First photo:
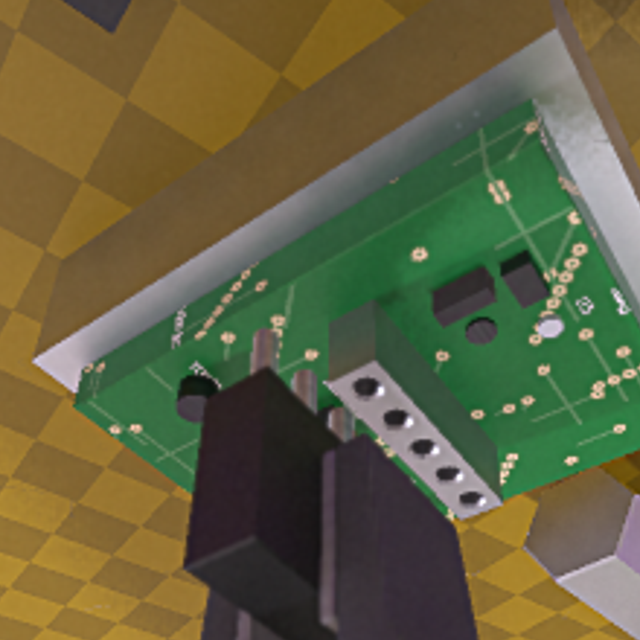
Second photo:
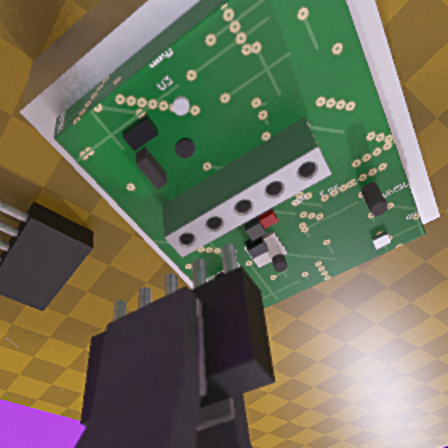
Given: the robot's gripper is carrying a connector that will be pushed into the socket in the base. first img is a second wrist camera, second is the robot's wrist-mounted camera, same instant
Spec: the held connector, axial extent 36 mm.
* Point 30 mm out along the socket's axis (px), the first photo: [432, 616]
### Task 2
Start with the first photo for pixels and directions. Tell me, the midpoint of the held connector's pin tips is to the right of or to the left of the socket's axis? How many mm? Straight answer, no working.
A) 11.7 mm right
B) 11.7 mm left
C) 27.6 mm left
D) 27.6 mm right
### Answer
B
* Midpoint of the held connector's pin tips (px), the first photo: [340, 416]
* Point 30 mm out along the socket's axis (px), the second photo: [266, 301]
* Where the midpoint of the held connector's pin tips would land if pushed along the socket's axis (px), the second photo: [168, 252]
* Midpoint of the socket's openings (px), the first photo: [423, 449]
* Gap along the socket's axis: 9.4 mm
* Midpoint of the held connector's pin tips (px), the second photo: [171, 278]
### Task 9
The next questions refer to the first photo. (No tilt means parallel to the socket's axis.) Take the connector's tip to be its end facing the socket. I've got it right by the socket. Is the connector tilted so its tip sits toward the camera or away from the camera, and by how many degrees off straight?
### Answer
Tip away from the camera, 3°
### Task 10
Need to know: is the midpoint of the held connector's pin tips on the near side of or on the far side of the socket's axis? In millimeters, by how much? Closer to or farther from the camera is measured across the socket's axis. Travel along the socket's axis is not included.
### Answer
Near side, 18.4 mm
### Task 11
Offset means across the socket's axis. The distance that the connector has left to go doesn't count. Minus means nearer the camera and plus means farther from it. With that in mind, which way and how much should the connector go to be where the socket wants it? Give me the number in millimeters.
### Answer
+18.4 mm
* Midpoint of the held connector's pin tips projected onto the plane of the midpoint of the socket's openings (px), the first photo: [341, 366]
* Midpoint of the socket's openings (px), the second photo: [243, 207]
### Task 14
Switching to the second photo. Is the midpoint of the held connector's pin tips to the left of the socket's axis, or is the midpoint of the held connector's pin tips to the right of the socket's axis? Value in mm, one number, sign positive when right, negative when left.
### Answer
-19.7
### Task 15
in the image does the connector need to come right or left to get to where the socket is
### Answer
right
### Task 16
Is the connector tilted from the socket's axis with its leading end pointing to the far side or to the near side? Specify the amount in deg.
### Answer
Far side, 1°
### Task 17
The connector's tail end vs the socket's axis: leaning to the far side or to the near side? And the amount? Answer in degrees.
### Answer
Near side, 1°
